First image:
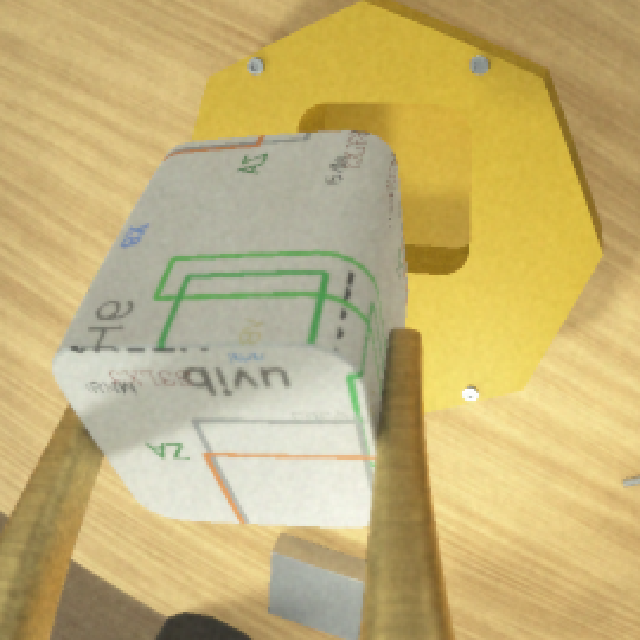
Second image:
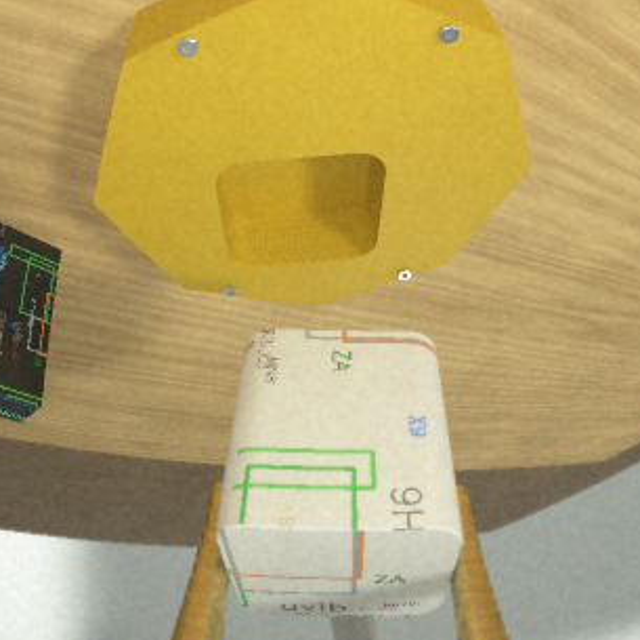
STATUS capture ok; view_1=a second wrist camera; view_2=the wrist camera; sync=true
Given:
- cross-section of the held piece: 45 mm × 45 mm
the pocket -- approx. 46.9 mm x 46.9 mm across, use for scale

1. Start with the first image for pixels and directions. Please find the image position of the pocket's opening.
[383, 190]
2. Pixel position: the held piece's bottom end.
[288, 234]
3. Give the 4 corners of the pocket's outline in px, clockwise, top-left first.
[295, 103], [473, 106], [469, 277], [307, 265]
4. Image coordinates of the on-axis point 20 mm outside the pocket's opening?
[359, 214]
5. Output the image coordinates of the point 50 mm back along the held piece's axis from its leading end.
[228, 447]
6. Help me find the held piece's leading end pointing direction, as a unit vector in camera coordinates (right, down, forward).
[0.00, -0.76, 0.65]
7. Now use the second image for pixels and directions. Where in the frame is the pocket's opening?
[302, 215]
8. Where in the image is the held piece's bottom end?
[340, 394]
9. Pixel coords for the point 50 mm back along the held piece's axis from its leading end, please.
[339, 577]
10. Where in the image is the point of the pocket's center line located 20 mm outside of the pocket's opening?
[309, 272]
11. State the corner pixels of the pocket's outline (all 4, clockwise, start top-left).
[211, 164], [388, 151], [375, 256], [230, 270]
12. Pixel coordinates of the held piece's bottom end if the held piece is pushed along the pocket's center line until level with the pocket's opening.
[314, 230]
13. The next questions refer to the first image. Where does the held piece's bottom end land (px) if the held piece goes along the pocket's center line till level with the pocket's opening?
[369, 163]
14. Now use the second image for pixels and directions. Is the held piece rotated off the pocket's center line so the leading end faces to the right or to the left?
right
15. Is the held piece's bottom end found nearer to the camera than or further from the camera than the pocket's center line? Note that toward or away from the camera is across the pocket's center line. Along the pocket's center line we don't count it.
further
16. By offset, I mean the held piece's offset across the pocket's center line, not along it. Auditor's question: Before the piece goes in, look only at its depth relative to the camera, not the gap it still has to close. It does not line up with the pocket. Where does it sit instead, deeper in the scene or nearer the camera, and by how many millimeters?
Deeper in the scene, 7.5 mm
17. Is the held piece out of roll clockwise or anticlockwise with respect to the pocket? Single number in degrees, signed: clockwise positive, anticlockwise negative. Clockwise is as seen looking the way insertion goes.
0.0
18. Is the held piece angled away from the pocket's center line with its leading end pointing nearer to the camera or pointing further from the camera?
further
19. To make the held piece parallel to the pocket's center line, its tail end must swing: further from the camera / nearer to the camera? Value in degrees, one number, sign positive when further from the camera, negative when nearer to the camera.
17.8
